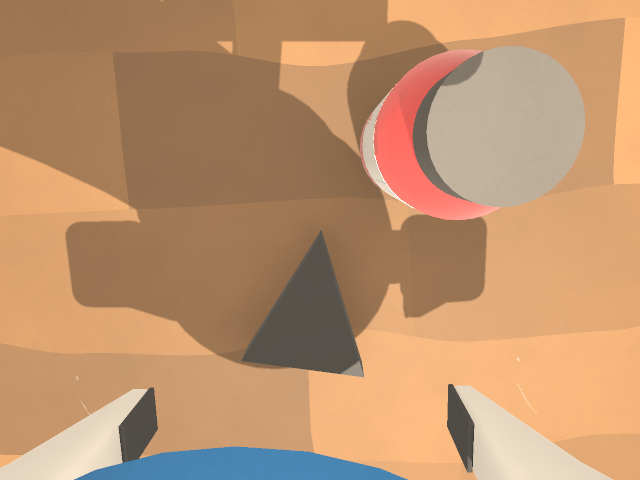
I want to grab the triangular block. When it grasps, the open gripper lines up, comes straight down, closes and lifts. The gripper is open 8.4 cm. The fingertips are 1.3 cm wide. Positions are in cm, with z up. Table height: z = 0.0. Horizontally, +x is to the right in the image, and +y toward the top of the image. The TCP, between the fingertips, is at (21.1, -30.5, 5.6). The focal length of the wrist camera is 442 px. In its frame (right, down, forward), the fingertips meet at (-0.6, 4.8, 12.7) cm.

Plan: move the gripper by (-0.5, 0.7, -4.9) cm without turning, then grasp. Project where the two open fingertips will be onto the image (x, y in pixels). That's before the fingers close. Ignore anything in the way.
(191, 323) and (403, 320)

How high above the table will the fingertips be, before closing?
0.8 cm

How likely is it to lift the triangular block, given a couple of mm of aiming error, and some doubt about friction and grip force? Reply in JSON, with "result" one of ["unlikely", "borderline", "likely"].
{"result": "likely"}

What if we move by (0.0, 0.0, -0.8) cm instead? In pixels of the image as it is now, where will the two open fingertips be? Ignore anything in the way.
(166, 393) and (440, 391)

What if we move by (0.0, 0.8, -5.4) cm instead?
(206, 317) and (413, 314)

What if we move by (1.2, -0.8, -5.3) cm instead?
(237, 356) and (443, 354)

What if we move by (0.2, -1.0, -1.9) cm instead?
(186, 404) and (437, 402)
